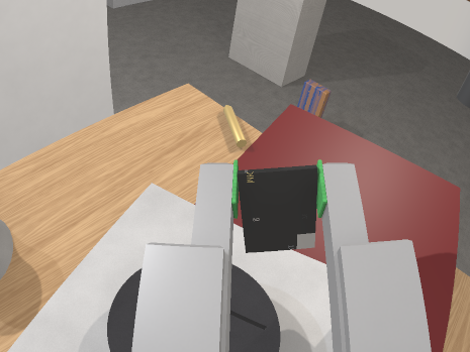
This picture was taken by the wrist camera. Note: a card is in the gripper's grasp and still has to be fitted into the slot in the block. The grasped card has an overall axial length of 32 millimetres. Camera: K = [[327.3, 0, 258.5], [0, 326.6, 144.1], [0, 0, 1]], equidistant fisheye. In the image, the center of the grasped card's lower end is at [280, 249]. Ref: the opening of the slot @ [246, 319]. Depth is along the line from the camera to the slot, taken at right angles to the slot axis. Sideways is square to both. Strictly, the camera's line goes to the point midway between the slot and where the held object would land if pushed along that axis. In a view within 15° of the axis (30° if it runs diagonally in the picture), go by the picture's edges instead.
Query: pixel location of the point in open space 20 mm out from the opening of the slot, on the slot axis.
[251, 307]
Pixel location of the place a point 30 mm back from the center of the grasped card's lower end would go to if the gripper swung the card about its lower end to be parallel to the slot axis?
[304, 195]
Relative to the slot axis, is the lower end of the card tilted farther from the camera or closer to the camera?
Closer
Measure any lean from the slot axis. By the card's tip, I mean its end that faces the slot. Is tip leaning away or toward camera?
toward
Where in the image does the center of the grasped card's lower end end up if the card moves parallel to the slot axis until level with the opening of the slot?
[246, 319]
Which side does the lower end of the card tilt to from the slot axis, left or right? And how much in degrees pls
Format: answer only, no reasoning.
Right, 19.0°
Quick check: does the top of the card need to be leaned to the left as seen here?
No.
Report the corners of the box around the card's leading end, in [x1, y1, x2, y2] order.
[245, 244, 314, 253]
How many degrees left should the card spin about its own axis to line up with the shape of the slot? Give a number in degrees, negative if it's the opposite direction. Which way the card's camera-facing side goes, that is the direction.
23.8
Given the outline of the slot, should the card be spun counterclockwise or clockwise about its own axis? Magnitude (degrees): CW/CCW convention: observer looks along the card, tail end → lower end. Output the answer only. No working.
Clockwise, 23.8°
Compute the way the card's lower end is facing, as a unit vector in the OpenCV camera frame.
[0.06, 0.91, 0.41]
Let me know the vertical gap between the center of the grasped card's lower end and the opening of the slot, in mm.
80 mm
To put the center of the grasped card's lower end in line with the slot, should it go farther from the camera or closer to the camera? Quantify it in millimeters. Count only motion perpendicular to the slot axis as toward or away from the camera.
0 mm
